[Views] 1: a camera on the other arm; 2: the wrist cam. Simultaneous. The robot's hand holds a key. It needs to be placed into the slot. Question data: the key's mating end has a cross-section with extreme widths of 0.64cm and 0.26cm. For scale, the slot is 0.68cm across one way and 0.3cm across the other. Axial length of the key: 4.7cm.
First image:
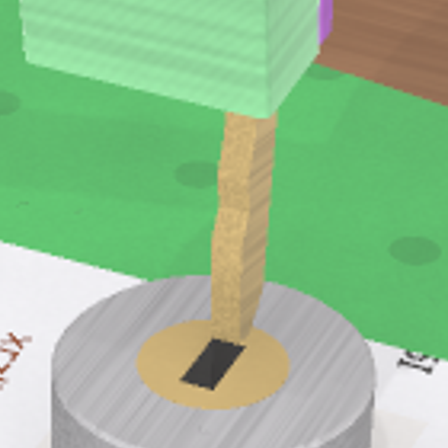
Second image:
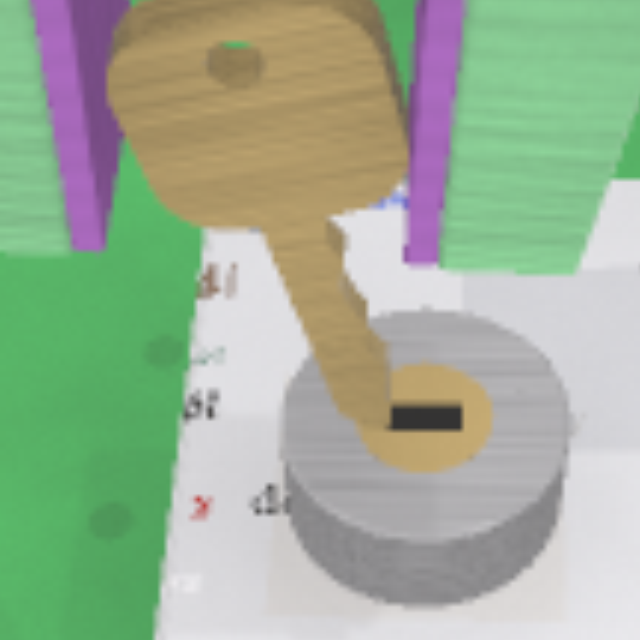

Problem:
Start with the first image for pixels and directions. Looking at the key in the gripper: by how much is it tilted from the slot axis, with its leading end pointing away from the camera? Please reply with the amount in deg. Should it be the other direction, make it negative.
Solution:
-12.5

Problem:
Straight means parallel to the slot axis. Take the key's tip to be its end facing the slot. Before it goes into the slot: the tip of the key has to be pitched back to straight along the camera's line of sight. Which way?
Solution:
Away from the lens

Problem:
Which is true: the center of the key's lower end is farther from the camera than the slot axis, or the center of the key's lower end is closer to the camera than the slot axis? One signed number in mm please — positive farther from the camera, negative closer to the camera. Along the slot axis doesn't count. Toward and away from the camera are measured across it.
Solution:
3.6

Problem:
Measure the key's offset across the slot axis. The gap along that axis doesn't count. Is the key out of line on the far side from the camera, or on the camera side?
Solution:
On the far side from the camera, 3.6 mm.

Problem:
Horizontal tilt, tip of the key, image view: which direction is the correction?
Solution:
Right
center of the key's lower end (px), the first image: [230, 334]
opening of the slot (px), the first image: [213, 363]
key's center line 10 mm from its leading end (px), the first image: [238, 218]
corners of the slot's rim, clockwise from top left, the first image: [213, 337], [246, 346], [213, 391], [179, 381]
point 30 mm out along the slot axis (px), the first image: [226, 36]
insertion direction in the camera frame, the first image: [0.02, 0.75, 0.67]
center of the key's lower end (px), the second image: [381, 415]
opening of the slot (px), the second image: [424, 417]
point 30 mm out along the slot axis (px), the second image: [429, 161]
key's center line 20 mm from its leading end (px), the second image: [325, 270]
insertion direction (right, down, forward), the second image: [0.08, 0.51, 0.86]
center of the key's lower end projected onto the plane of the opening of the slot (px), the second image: [381, 418]
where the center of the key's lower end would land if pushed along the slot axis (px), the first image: [229, 338]

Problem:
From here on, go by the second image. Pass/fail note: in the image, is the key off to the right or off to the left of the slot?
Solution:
Off to the left

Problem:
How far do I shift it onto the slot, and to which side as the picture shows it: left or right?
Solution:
3.8 mm to the right
